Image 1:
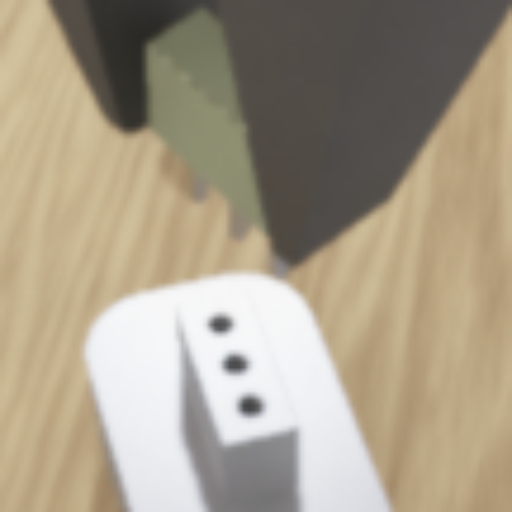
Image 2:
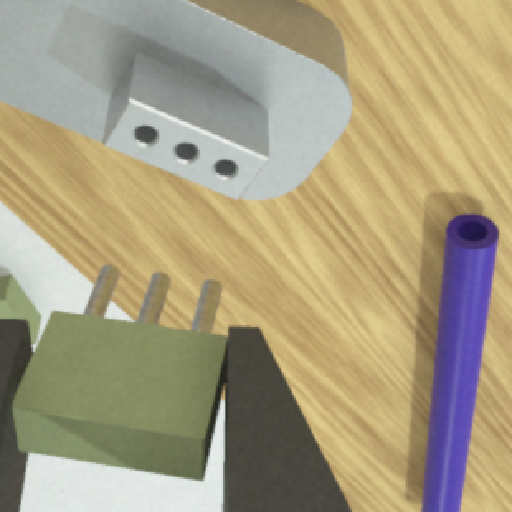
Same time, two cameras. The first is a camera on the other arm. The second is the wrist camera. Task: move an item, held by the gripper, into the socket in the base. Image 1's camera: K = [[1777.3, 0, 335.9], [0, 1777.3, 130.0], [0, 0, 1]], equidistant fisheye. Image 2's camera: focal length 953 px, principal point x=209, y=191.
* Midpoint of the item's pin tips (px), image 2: x=161, y=279
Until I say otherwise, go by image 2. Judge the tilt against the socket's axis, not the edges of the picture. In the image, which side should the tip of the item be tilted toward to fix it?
Left
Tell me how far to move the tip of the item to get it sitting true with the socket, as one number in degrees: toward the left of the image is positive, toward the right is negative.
9.0°
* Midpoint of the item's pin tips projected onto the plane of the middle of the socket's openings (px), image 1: x=242, y=376
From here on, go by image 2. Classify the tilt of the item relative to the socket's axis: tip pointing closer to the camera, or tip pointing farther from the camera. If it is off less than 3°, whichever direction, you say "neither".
Farther
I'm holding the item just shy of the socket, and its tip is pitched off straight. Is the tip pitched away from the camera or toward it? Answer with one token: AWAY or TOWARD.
AWAY
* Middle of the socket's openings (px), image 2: x=185, y=153
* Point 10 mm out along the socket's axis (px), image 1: x=234, y=320
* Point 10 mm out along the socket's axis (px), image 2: x=183, y=190
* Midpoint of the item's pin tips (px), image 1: x=238, y=230
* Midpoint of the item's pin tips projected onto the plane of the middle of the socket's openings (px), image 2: x=172, y=149
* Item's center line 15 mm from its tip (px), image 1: x=241, y=166
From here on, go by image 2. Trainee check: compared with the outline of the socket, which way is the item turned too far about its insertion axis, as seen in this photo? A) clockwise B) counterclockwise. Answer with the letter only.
B
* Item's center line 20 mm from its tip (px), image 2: x=129, y=376
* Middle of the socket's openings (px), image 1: x=235, y=363
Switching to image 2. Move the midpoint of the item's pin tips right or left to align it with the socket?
Right
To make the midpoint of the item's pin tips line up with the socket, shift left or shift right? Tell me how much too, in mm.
2.5 mm right
